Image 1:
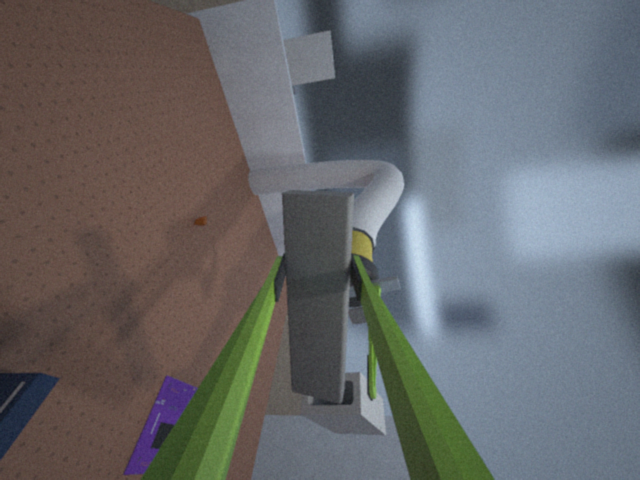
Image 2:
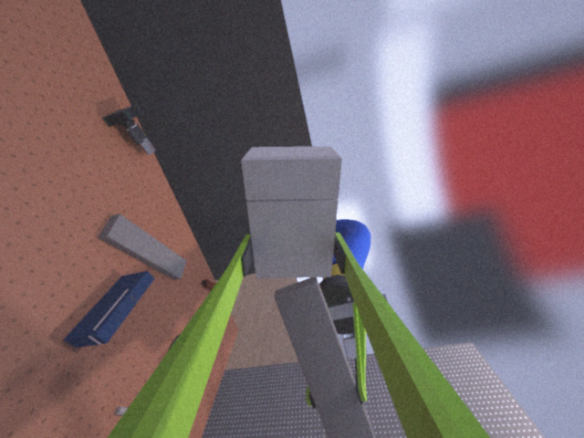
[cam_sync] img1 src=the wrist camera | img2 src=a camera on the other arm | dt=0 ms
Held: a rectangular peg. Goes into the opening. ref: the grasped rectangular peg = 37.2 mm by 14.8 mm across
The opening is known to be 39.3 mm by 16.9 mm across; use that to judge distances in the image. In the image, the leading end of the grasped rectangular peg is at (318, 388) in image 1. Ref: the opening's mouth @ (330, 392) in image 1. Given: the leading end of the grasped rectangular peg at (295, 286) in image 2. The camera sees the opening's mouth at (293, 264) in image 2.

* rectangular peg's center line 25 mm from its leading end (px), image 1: (318, 361)
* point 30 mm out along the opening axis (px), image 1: (315, 380)
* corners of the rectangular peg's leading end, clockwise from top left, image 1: (297, 373), (344, 384), (341, 404), (290, 391)
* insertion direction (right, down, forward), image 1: [0.38, 0.70, 0.60]
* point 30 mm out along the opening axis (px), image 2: (294, 292)
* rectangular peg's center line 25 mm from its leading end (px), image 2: (306, 314)
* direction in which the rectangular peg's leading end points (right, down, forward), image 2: [-0.35, -0.94, -0.05]
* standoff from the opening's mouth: 2.70 cm
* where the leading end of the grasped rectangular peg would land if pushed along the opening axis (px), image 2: (295, 260)
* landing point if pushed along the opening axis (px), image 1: (331, 398)
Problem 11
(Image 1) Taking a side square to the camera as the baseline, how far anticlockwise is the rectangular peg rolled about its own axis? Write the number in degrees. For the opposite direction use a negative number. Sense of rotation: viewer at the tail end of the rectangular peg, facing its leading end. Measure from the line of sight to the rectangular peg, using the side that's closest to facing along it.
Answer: -15.4
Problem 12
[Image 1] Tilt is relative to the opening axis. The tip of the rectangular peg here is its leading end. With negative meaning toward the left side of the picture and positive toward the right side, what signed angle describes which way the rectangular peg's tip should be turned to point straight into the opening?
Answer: +21.3°
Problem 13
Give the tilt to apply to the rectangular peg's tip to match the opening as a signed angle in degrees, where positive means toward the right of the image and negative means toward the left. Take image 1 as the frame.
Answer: +21.3°
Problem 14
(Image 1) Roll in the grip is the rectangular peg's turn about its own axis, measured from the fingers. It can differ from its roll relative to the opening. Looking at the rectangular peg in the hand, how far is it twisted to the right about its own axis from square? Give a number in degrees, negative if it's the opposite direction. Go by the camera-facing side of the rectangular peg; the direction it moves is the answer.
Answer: -15.4
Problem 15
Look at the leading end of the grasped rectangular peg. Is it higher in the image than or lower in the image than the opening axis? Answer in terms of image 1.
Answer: lower
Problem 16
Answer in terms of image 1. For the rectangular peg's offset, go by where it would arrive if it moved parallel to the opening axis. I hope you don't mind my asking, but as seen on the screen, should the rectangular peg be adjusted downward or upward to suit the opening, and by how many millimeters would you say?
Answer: Upward, 4.1 mm
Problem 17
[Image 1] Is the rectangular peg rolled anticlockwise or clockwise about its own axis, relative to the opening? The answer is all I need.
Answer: clockwise
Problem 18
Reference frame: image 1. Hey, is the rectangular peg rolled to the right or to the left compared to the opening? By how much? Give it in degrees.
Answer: left, 4.6°
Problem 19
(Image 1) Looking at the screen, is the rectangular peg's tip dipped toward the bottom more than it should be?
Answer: Yes
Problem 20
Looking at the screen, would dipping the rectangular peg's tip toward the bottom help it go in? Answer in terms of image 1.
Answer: No
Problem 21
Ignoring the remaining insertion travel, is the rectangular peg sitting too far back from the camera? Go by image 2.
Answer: Yes.
